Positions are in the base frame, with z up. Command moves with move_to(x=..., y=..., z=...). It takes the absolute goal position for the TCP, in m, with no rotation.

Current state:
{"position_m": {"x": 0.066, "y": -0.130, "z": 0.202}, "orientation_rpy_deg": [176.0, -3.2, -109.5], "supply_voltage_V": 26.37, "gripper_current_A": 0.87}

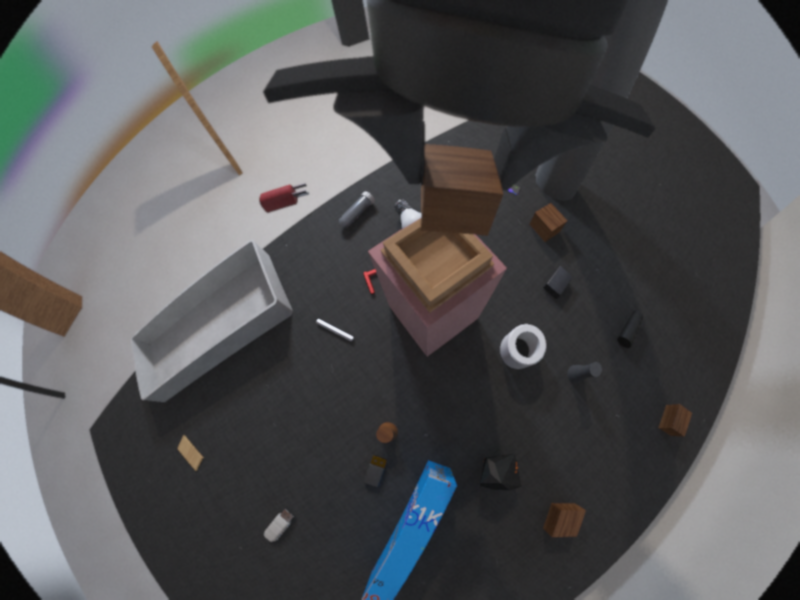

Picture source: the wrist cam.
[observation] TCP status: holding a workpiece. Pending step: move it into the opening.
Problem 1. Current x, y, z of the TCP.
{"x": 0.066, "y": -0.130, "z": 0.202}
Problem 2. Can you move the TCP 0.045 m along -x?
move_to(x=0.021, y=-0.130, z=0.202)
